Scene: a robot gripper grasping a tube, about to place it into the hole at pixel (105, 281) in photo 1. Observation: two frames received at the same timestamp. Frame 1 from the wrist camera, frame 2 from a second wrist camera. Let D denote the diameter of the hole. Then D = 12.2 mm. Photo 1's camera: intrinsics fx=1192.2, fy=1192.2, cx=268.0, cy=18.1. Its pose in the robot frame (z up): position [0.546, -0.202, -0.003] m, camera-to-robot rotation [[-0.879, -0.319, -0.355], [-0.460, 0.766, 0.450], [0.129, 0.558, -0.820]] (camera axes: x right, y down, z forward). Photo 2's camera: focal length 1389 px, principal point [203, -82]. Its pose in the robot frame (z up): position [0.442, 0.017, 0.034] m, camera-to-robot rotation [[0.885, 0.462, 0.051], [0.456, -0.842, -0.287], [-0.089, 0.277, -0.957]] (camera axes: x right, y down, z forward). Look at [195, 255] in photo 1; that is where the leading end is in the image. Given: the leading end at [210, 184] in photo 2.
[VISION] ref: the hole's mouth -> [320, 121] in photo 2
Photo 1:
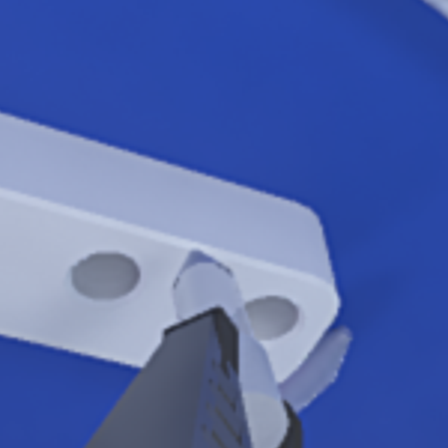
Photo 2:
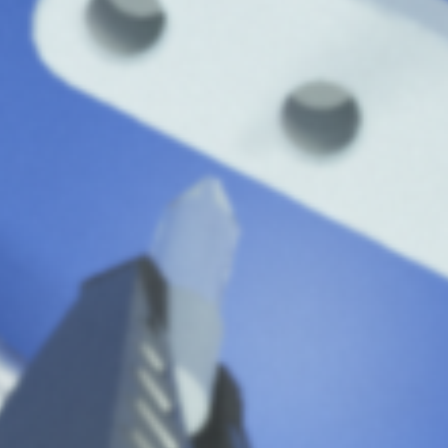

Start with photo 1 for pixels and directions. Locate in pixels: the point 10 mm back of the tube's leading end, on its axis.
[204, 290]
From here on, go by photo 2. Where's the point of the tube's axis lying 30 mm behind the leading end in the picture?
[172, 328]
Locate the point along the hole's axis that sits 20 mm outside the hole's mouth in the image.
[319, 184]
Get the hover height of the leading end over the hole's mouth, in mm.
4.4 mm
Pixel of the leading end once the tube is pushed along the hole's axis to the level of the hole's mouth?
[213, 171]
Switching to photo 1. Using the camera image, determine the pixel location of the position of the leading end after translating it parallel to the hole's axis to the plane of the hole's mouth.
[193, 237]
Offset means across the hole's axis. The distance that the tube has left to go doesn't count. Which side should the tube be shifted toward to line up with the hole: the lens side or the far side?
the far side
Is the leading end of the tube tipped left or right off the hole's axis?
Left
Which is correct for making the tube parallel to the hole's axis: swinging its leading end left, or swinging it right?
Right
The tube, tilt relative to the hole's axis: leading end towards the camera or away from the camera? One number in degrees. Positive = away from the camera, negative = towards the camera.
10.3
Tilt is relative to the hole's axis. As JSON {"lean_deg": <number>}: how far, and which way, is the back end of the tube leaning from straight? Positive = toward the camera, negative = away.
{"lean_deg": 10.3}
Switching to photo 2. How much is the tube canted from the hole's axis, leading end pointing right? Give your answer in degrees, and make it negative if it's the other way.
3.8
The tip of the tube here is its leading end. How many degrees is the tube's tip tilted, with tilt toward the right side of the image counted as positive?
3.8°
